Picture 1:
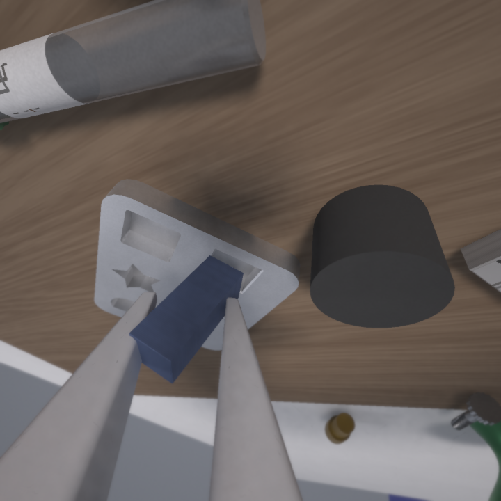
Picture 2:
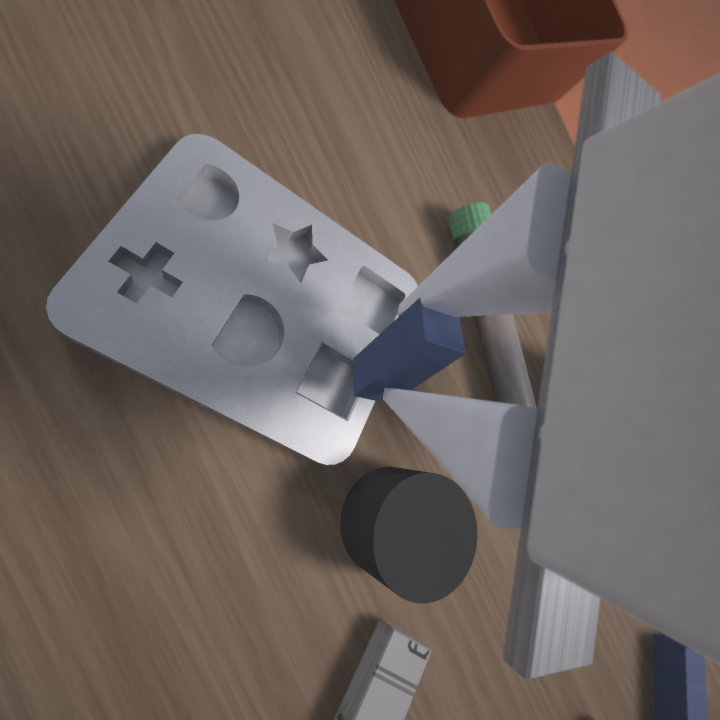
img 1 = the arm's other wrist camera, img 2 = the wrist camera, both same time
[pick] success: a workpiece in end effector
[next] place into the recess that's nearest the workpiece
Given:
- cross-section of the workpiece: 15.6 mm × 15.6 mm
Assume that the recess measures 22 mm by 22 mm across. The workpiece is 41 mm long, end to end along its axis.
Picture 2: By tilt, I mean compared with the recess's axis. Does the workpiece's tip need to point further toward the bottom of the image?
No
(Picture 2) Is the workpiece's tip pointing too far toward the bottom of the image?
Yes
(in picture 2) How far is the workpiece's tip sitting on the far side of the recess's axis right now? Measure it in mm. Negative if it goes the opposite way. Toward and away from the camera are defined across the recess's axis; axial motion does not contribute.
9.9
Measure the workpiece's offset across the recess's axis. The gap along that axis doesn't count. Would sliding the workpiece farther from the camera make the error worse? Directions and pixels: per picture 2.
Yes
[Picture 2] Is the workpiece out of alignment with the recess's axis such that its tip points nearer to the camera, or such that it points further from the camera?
nearer
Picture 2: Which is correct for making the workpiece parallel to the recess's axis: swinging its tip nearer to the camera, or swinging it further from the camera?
further
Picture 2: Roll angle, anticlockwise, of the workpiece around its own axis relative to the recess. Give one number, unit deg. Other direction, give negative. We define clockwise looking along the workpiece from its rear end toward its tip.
19
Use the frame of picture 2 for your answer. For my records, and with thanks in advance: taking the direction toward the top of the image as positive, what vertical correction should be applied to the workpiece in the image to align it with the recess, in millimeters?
+4.5 mm
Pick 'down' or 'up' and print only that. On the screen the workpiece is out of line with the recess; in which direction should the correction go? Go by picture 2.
up
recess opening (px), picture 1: [229, 273]
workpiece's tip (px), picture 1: [224, 276]
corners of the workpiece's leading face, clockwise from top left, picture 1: [210, 254], [243, 272], [238, 297], [208, 280]
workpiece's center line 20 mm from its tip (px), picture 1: [194, 310]
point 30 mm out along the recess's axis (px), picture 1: [211, 333]
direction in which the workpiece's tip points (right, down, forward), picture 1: [0.47, -0.54, 0.70]
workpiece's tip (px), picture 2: [371, 381]
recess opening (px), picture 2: [335, 380]
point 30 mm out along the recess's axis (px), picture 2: [366, 369]
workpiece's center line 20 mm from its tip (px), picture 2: [402, 357]
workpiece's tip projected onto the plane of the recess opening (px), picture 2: [360, 384]
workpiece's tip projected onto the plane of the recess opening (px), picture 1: [230, 258]
